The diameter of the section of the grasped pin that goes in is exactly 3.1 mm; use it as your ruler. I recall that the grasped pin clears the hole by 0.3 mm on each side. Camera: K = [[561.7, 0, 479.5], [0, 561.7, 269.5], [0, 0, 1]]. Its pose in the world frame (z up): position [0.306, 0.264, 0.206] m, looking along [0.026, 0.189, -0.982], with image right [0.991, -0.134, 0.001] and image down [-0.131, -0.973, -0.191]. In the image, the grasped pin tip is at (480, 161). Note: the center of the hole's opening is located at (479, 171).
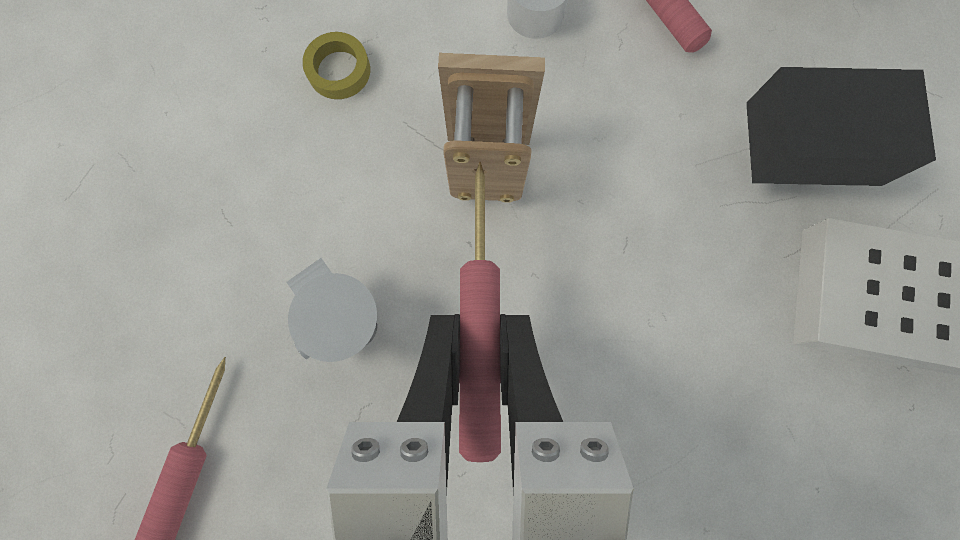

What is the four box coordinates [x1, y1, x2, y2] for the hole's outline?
[473, 169, 485, 173]
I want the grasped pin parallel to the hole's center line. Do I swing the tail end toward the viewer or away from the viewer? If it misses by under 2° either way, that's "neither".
neither
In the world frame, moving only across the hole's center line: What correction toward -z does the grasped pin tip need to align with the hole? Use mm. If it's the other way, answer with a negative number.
11
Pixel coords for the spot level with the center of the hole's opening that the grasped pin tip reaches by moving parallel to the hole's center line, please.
(480, 158)
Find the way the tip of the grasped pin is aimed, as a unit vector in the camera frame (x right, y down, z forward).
[0.00, -0.99, 0.17]
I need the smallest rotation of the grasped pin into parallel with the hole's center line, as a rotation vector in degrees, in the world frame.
[-1, 0, -3]
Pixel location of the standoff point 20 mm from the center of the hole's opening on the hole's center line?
(476, 230)
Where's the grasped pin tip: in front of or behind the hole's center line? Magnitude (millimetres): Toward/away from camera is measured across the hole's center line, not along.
11 mm in front
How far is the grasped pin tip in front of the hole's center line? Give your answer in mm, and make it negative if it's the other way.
11
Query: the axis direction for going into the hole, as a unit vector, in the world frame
[0.18, 0.98, 0.00]
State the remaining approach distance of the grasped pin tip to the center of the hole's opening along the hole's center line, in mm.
1 mm
